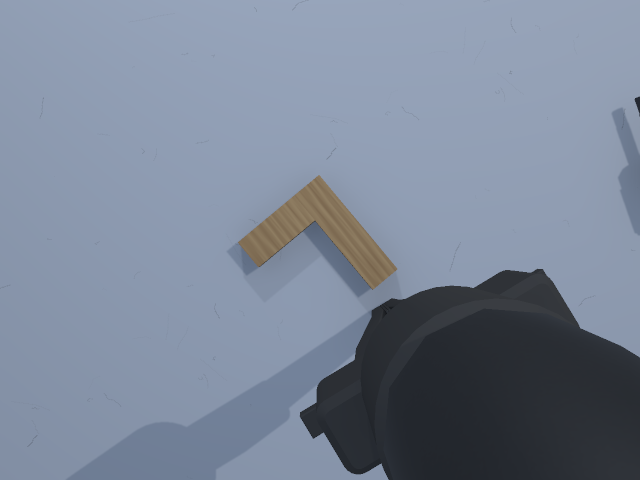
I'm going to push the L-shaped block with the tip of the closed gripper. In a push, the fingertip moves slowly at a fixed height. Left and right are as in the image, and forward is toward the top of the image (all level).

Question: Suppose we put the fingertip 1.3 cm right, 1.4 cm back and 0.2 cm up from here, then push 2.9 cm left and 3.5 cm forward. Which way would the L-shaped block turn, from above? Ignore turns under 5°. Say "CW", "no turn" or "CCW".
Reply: no turn
